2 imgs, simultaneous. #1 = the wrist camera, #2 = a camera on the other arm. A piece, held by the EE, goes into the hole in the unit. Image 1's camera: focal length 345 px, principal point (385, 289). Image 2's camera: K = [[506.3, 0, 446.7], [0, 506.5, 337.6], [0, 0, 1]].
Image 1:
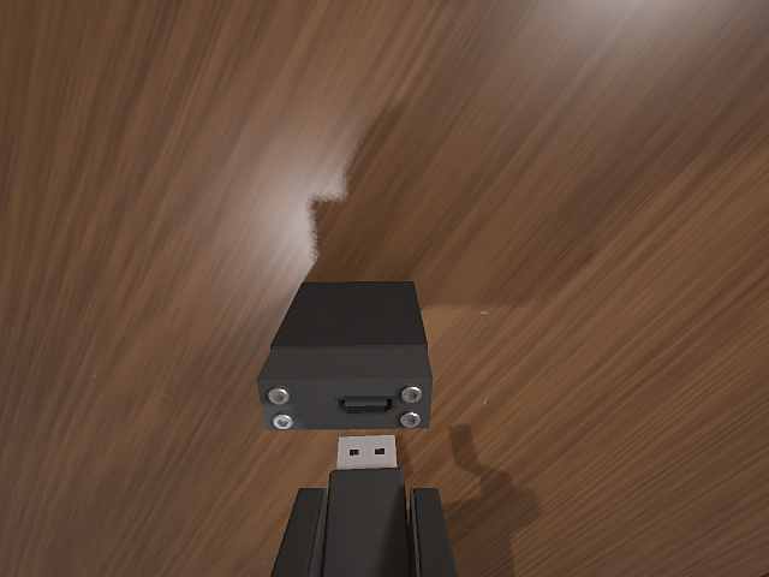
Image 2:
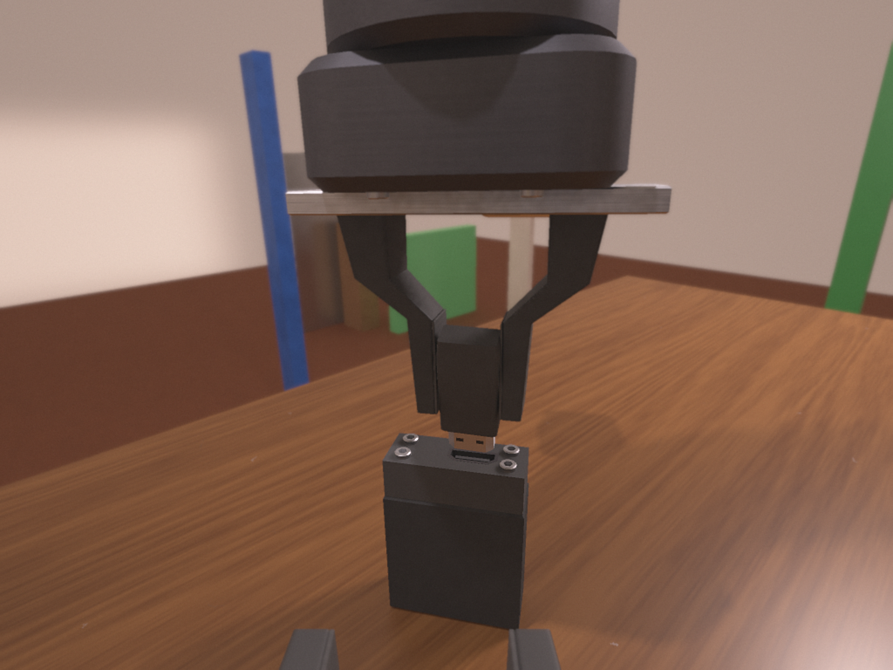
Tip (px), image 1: (367, 439)
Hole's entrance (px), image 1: (365, 406)
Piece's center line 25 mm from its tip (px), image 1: (367, 561)
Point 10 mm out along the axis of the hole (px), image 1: (364, 436)
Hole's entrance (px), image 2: (472, 456)
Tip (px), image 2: (471, 445)
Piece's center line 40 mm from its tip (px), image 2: (469, 339)
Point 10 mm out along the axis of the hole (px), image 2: (472, 429)
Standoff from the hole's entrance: 6.9 mm
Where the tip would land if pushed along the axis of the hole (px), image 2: (471, 464)
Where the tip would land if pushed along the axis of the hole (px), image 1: (367, 418)
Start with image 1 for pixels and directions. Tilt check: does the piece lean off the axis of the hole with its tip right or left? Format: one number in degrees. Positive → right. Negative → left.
-2
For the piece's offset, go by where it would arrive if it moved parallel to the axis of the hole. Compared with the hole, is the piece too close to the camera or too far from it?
Too far
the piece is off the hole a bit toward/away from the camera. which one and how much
away, 4.5 mm
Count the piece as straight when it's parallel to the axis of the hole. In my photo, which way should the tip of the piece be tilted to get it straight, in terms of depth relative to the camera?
Away from the camera
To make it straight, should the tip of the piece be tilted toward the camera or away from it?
The tip should be tilted 14° away from the camera.
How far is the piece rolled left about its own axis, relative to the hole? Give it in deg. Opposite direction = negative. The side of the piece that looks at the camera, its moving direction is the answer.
0
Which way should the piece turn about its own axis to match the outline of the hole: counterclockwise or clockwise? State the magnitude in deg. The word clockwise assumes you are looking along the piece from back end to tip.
0 degrees
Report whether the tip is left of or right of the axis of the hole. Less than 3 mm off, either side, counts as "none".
none
